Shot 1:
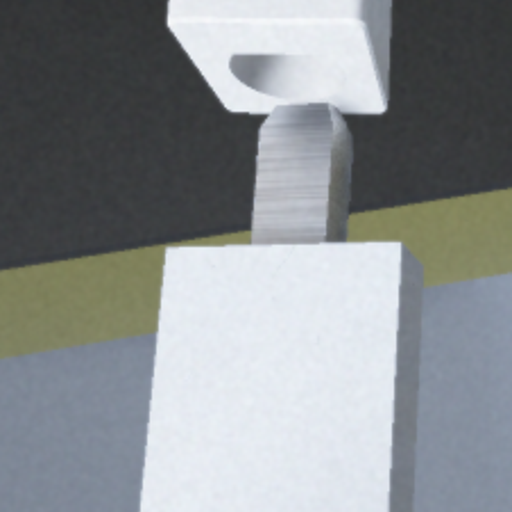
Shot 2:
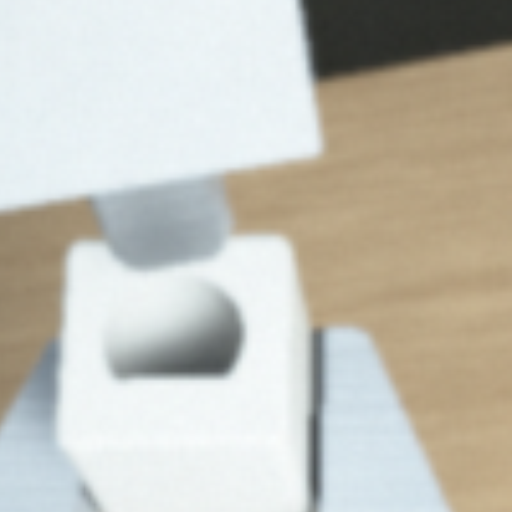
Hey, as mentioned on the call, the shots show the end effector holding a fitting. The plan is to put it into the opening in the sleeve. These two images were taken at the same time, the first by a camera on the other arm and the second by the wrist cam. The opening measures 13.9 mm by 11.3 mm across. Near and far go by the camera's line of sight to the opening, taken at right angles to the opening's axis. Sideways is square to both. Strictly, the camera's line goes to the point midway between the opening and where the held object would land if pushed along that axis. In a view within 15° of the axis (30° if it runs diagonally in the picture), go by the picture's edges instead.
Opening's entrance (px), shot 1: x=288, y=73
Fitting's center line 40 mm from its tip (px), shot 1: x=287, y=412
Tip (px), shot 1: x=308, y=112
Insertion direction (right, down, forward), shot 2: [0.05, 0.31, 0.95]
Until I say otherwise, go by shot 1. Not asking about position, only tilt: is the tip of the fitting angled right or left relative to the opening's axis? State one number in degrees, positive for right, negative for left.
1
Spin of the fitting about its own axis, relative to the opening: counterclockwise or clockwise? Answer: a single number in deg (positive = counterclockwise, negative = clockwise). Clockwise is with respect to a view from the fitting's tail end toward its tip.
10
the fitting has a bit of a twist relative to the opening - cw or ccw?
ccw
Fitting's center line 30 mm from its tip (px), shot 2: x=112, y=59
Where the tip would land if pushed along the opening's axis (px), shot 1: x=308, y=110
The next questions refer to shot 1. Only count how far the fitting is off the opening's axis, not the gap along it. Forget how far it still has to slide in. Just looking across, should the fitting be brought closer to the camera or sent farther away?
closer
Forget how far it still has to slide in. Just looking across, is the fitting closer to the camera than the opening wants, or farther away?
farther away
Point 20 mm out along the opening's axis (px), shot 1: x=279, y=232
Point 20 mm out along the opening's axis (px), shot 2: x=130, y=231
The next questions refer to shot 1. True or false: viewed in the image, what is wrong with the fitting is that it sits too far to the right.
True
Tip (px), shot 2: x=174, y=244
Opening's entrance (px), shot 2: x=173, y=337
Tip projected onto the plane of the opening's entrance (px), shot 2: x=175, y=245
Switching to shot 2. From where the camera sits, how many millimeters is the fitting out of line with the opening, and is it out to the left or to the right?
3 mm, to the right
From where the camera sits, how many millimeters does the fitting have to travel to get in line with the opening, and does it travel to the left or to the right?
3 mm, to the left
